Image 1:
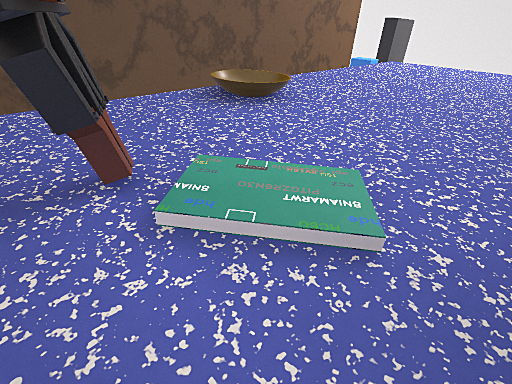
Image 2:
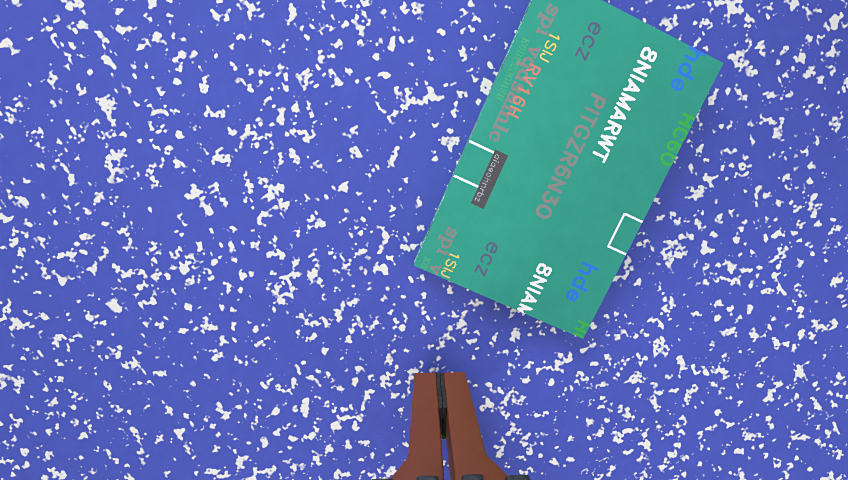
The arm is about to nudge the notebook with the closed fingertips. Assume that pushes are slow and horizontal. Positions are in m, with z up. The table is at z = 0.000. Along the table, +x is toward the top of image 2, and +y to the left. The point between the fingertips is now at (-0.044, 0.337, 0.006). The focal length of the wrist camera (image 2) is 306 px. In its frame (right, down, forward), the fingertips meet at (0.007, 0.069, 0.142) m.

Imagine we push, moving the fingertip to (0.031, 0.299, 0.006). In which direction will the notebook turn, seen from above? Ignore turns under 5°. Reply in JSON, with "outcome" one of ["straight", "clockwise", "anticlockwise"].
{"outcome": "straight"}

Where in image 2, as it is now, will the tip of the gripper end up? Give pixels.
(525, 227)

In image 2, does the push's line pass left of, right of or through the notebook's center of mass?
Through it

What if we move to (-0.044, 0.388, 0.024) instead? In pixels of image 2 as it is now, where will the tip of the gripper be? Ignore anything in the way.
(314, 417)

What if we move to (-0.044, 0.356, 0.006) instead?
(397, 388)
